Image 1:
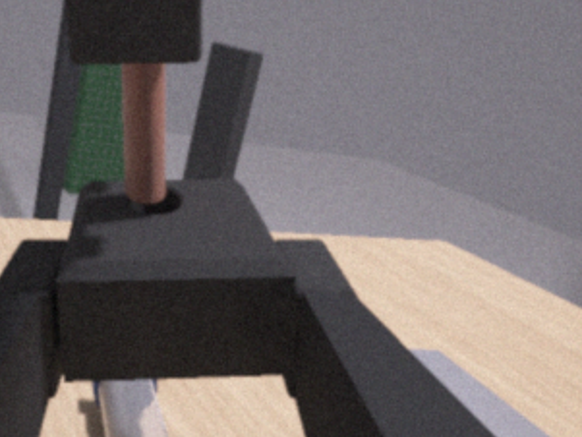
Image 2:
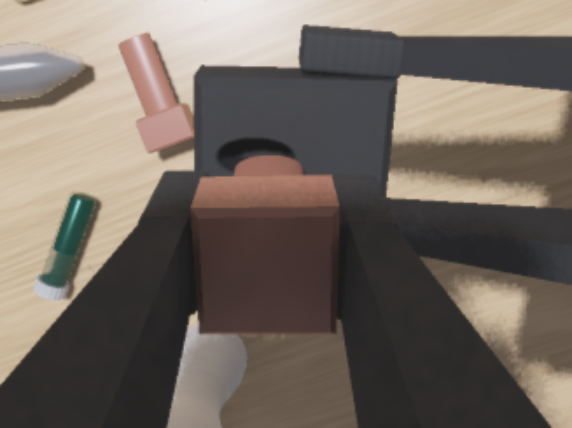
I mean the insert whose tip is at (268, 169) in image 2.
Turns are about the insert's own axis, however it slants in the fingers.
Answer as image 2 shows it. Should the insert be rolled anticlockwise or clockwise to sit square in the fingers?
Clockwise

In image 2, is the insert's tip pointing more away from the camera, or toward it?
Away
